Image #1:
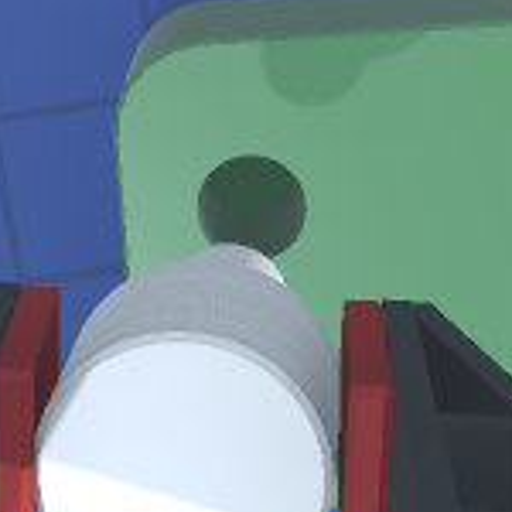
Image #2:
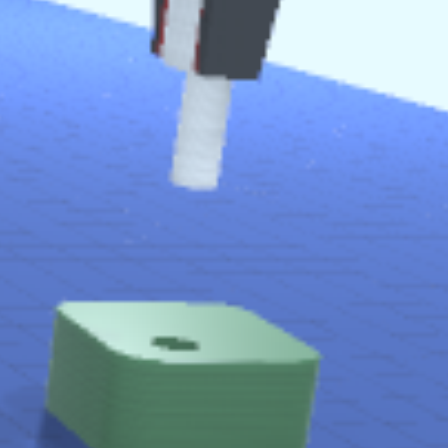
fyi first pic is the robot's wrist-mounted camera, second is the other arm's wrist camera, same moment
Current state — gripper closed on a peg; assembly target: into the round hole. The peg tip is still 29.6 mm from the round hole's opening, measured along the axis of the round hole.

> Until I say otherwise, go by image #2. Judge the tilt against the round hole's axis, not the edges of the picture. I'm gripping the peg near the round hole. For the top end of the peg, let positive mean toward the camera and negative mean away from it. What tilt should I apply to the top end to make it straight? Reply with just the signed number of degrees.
-3

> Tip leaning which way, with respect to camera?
Away from the camera.

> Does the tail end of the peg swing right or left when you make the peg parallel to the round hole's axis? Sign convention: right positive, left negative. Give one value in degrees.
-1

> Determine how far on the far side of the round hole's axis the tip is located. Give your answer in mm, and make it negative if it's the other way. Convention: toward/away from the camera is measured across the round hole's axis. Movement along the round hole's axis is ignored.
-1.4

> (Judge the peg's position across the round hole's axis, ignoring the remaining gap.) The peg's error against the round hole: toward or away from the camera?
Toward
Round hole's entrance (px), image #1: (251, 208)
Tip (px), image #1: (229, 299)
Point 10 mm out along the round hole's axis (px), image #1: (249, 240)
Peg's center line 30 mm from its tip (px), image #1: (190, 442)
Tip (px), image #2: (193, 182)
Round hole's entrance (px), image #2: (175, 344)
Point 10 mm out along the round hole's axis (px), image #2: (182, 290)
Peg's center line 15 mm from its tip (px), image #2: (206, 97)
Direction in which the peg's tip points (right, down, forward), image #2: [-0.11, 0.91, 0.41]
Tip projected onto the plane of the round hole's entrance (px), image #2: (172, 345)
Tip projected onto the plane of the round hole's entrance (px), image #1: (237, 196)

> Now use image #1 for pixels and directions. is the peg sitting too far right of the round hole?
no

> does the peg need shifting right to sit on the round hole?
yes

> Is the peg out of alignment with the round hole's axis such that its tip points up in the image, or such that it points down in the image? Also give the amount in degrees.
0°

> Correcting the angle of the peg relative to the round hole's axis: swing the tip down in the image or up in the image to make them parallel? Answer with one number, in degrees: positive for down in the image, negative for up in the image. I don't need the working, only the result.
0
